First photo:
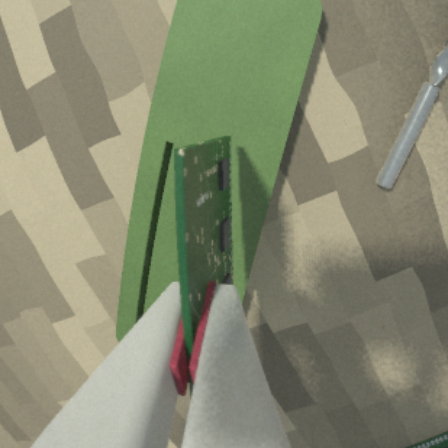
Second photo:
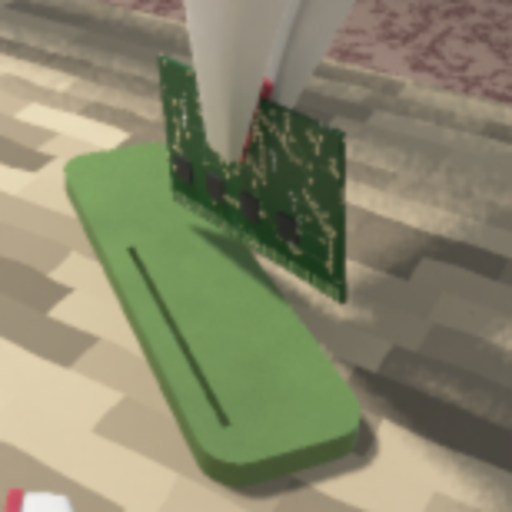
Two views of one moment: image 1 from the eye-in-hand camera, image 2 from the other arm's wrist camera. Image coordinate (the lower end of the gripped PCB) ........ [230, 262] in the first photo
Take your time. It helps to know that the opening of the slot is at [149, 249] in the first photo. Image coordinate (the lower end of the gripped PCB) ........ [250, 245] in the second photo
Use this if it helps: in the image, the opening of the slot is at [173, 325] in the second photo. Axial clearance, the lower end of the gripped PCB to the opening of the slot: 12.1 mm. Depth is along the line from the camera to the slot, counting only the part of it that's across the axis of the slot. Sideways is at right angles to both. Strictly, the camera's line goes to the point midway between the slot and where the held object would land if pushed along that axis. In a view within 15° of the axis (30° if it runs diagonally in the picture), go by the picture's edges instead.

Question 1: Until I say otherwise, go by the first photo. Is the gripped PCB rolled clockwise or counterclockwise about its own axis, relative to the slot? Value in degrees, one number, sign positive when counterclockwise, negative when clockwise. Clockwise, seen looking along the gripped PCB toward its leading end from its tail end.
15
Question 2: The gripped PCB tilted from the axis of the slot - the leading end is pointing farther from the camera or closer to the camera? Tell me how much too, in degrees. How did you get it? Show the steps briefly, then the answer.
If it were straight, the gripped PCB would be seen about 28° from end-on
It's seen about 22° from end-on
Its tail end leans 28 - 22 = 6° closer to the camera, so its leading end points farther from the camera
=> farther, 6 degrees
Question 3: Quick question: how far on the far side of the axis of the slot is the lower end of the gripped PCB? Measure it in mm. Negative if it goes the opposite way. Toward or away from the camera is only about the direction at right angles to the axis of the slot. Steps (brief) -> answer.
The first photo: leading end at [230, 262], slot at [149, 249]
The second photo: leading end at [250, 245], slot at [173, 325]
Let g be the gap along the axis, d the offset away from the first photo's camera, and s the offset to the right in the first photo
s ≈ 22.0 mm
In the first photo it looks -9.0 mm out along the axis: 0.51 g + 0.85 d - 0.14 s = -9.0
In the second photo it looks 21.0 mm out along the axis: 0.74 g - 0.67 d + 0.11 s = 21.0
Solving: g = 12.2 mm, d = -14.3 mm
=> -14.3
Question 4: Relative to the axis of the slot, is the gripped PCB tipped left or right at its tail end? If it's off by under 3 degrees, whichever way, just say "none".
left
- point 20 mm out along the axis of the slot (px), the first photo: [128, 280]
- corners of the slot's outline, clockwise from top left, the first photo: [165, 144], [172, 146], [140, 333], [134, 331]
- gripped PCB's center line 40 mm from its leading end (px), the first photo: [194, 332]
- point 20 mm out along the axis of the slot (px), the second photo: [175, 263]
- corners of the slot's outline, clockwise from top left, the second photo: [128, 249], [135, 248], [230, 421], [221, 424]
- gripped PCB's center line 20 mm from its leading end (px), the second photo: [245, 178]
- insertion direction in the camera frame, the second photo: [-0.01, 0.84, 0.54]
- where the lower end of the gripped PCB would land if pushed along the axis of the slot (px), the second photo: [247, 282]
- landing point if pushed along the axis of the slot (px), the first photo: [234, 243]
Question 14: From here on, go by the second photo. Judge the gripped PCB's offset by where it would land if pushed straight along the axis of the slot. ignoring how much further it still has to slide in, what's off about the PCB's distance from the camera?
it's too far
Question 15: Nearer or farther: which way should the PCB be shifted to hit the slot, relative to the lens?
Nearer
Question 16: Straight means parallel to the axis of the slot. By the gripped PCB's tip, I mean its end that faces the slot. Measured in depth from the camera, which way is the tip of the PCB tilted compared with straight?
Toward the camera
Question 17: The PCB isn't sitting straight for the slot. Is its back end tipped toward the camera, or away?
Away
